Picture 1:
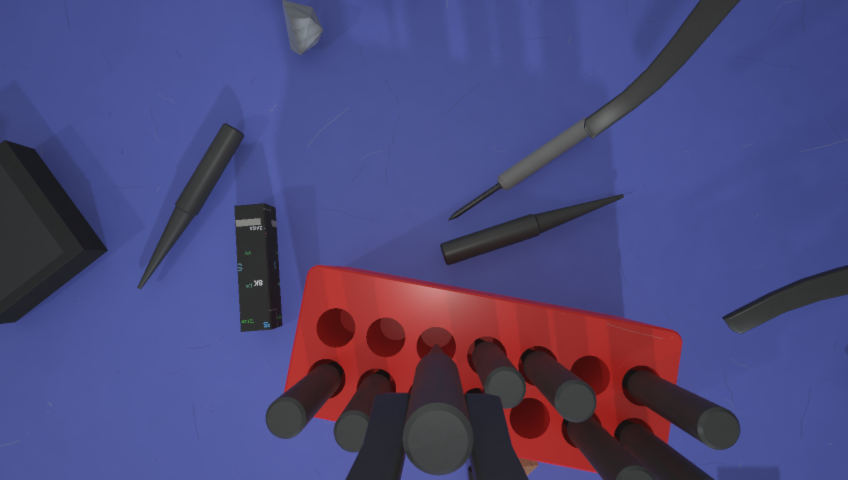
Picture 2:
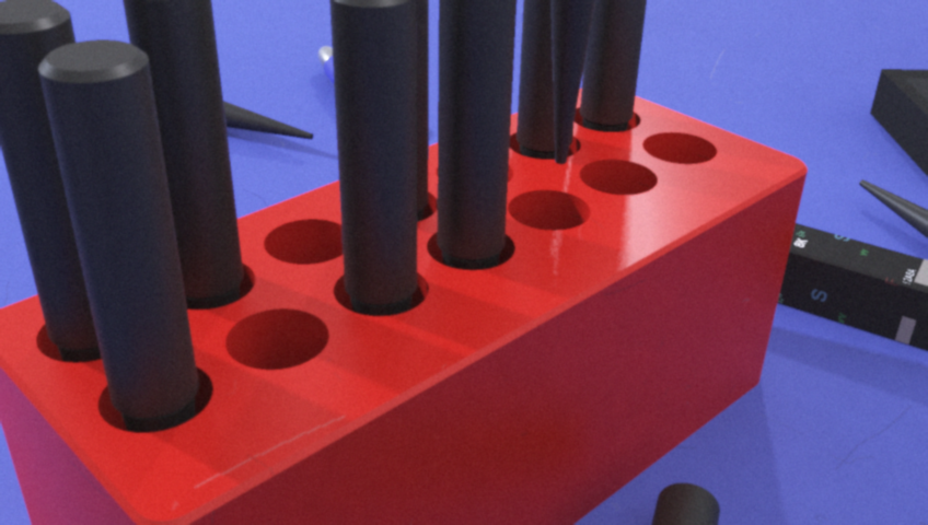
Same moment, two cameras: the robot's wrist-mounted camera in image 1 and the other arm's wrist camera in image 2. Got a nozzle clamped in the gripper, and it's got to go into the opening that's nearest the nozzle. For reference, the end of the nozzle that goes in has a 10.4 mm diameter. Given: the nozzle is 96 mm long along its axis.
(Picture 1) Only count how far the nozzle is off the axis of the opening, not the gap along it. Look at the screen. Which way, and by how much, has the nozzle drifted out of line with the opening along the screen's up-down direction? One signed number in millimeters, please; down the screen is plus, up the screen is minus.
-2 mm
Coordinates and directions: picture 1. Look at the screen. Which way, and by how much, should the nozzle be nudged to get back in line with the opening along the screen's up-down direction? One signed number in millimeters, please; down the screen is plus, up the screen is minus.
+2 mm
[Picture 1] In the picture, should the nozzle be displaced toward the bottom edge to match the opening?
Yes
